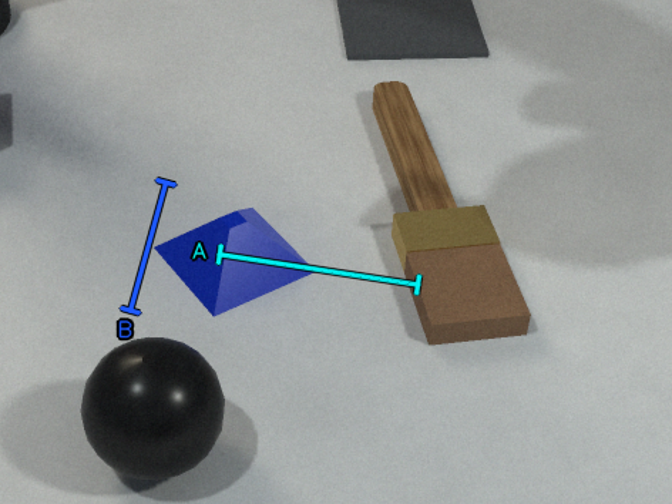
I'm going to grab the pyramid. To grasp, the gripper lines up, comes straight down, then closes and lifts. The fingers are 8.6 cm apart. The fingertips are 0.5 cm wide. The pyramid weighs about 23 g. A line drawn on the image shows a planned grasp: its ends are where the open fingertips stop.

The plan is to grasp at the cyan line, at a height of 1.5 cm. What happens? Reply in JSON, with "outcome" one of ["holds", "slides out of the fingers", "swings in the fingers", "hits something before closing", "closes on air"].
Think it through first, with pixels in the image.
Open fingertips: (219, 254) and (417, 284)
Way in: a finger hits the pyramid at (220, 245).
Answer: {"outcome": "hits something before closing"}
